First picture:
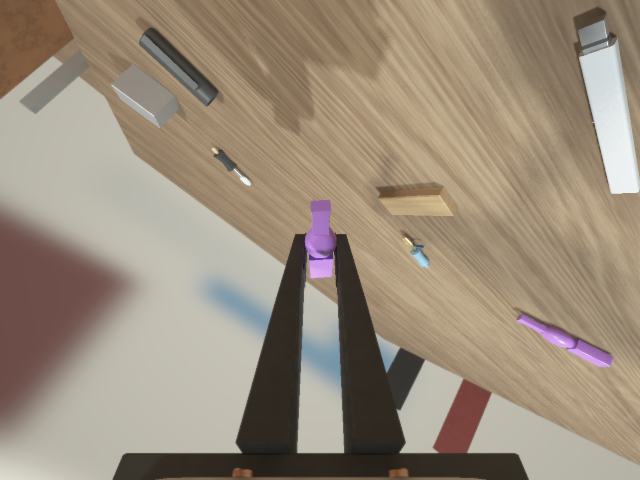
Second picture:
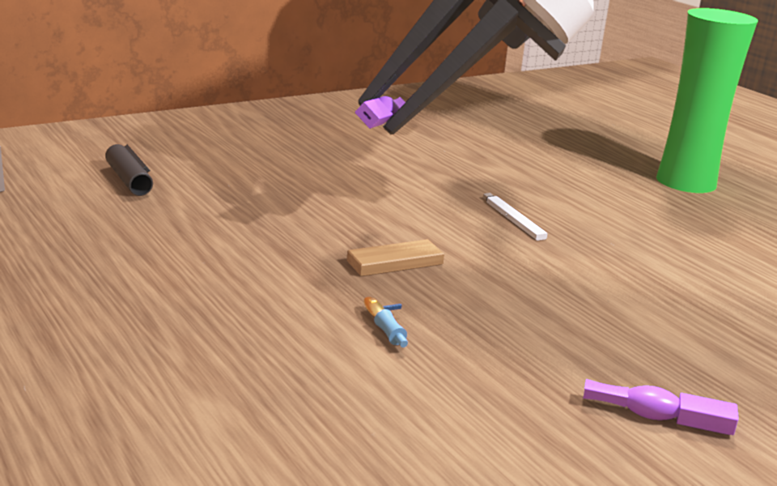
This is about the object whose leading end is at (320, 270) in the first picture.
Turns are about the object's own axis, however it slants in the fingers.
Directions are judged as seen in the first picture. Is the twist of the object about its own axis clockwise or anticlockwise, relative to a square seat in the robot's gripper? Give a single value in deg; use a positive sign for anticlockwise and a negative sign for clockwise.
4
